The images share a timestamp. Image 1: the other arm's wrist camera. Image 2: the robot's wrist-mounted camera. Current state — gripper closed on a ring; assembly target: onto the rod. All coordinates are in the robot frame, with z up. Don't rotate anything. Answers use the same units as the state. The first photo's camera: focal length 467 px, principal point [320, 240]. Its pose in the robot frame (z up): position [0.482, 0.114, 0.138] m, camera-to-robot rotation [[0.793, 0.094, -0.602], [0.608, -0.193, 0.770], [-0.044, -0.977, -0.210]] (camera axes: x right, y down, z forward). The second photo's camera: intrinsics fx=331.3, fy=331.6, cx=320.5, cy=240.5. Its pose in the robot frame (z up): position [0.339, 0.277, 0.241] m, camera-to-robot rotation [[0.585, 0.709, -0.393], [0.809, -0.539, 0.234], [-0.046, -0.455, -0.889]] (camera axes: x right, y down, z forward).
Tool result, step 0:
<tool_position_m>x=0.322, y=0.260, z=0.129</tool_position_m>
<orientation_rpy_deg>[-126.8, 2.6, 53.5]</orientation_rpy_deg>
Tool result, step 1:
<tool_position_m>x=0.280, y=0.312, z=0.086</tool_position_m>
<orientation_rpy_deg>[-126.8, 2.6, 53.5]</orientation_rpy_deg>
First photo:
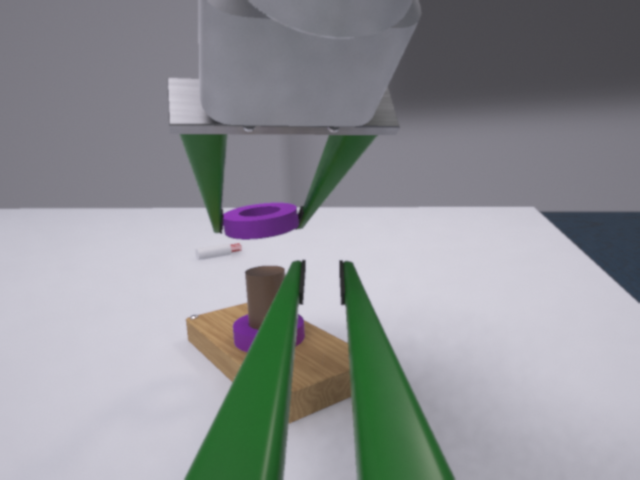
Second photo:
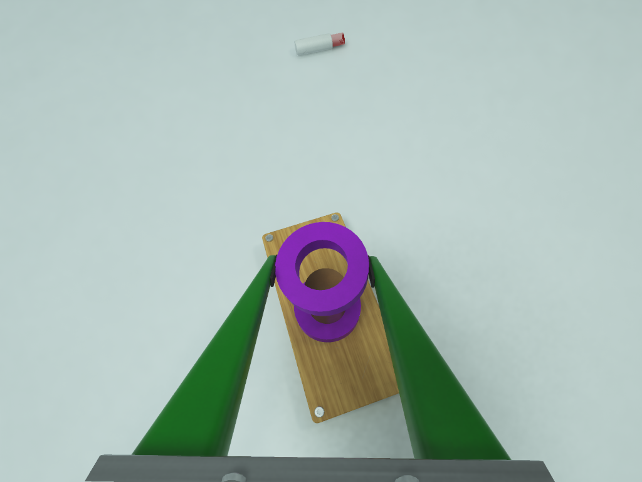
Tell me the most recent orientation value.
[-126.8, 2.6, 53.5]

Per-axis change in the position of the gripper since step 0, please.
x=-0.042, y=0.052, z=-0.043

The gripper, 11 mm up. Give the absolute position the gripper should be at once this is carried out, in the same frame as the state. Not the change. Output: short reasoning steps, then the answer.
Now at x=0.280, y=0.312, z=0.086
Move by x=0.000, y=0.000, z=0.011
x: 0.280 + 0.000 = 0.280
y: 0.312 + 0.000 = 0.312
z: 0.086 + 0.011 = 0.097
=> x=0.280, y=0.312, z=0.097
